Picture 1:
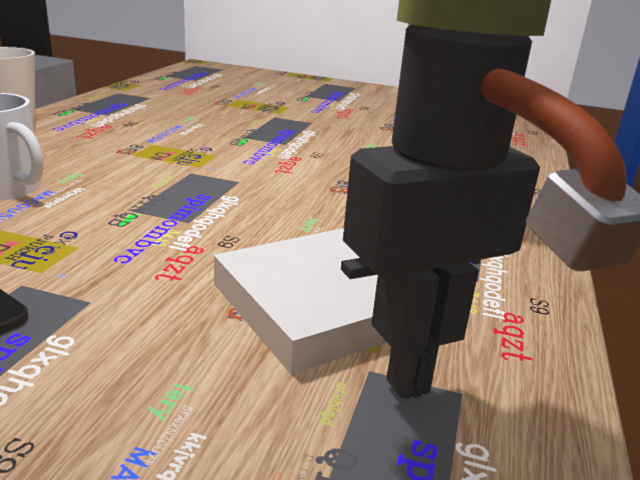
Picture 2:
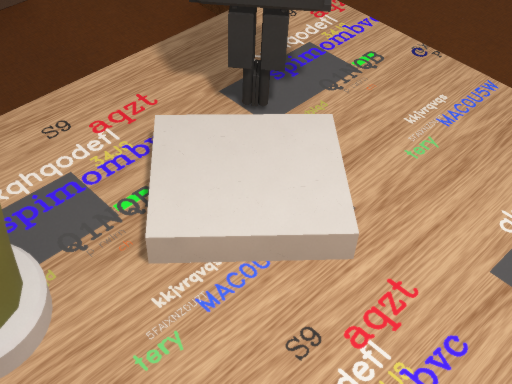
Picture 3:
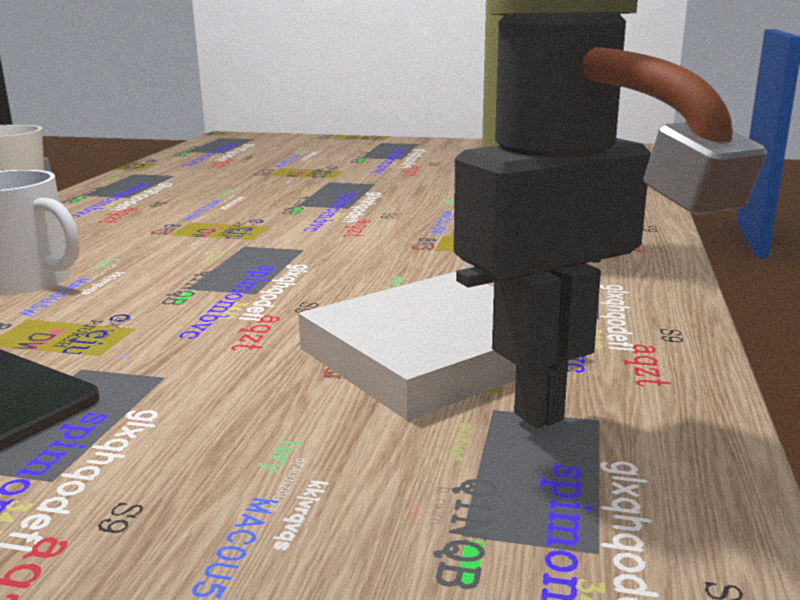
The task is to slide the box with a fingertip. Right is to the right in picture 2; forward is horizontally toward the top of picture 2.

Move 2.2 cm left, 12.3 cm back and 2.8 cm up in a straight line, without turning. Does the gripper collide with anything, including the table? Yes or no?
Yes
